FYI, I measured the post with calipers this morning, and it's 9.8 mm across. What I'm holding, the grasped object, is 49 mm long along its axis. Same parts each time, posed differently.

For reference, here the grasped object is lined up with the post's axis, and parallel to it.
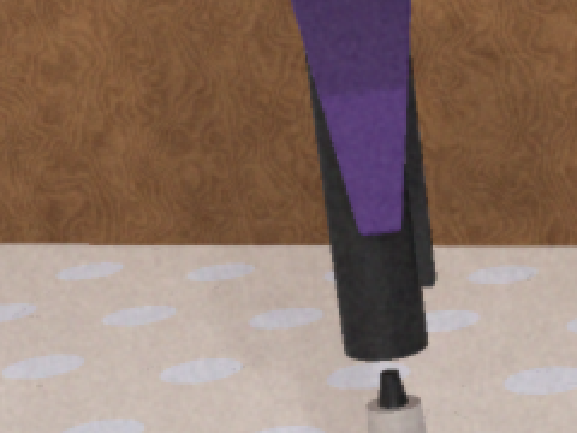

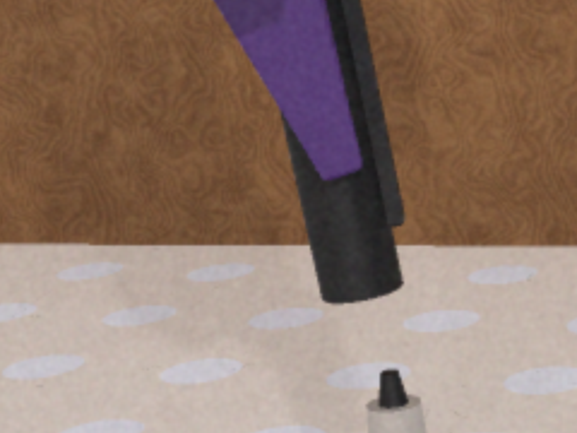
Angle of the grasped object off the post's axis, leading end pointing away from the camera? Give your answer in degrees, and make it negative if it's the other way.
-2
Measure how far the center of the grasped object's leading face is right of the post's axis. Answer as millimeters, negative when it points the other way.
-2.6
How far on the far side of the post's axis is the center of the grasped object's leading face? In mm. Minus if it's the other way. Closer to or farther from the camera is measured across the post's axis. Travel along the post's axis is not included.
8.0
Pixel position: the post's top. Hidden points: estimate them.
[389, 372]

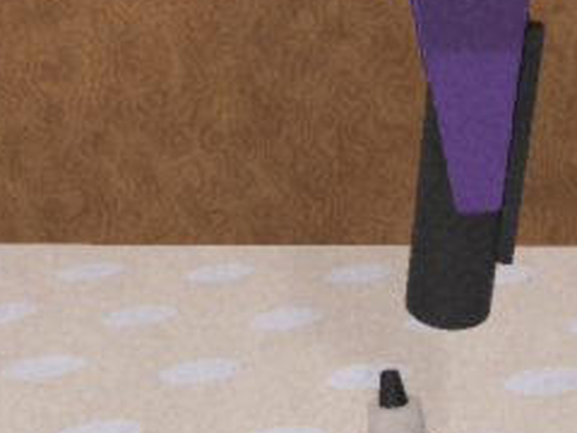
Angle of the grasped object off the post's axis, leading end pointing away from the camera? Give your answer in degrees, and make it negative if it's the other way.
18
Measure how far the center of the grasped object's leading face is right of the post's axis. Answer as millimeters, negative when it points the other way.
10.2
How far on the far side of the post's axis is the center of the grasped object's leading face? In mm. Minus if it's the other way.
-3.6
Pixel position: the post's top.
[389, 372]

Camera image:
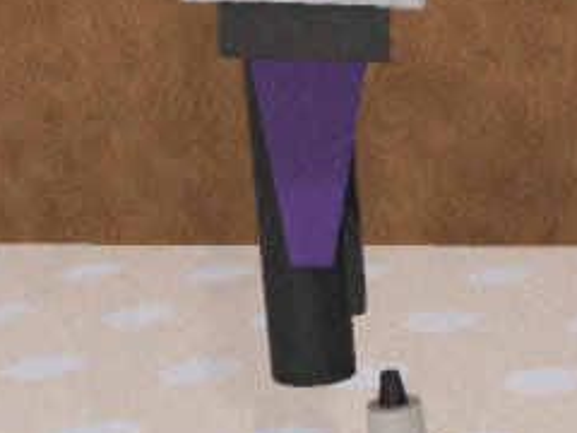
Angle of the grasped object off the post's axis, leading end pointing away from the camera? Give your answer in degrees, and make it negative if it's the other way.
-2
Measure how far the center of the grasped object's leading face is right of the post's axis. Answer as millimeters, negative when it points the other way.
-11.8
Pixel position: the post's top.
[389, 372]

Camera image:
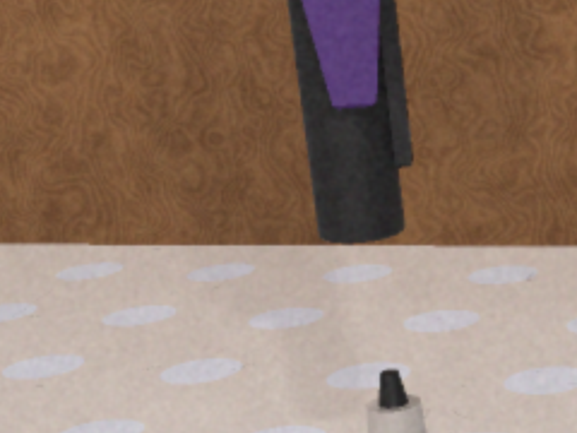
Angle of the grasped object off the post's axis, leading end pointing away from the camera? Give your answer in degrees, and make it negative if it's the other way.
1
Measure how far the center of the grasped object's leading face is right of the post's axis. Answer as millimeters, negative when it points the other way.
-1.5
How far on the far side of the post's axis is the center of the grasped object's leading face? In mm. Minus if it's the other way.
-1.5
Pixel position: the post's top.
[389, 372]

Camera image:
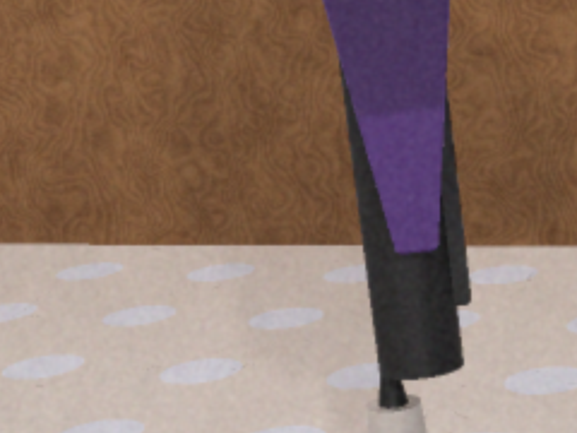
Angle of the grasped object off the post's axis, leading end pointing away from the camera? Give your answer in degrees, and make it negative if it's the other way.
-4
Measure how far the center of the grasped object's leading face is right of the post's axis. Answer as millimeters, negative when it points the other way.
5.1
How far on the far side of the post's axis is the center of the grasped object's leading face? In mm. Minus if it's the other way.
-4.1
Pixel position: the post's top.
[389, 372]

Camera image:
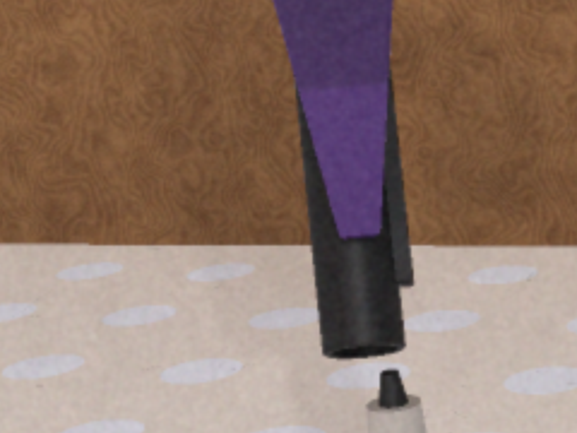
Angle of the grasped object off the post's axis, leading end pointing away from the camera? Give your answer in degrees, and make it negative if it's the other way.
-26
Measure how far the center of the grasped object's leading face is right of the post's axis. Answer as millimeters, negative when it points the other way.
-3.5
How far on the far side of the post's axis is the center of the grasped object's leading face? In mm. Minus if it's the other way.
3.0
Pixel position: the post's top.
[389, 372]

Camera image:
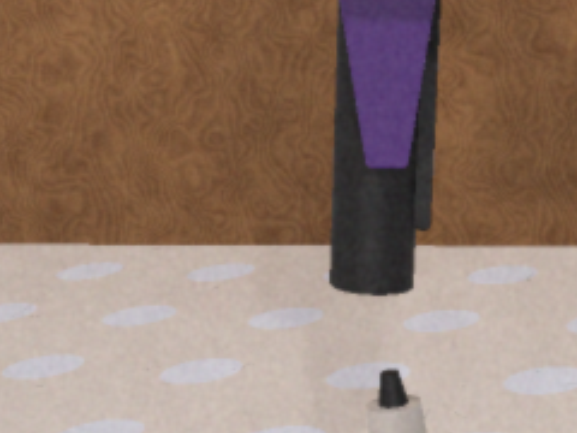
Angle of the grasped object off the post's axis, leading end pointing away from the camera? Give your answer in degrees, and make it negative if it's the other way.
-2
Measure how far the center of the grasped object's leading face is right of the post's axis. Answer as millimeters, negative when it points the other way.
-1.1
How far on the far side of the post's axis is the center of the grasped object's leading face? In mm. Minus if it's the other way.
6.7
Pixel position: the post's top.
[389, 372]
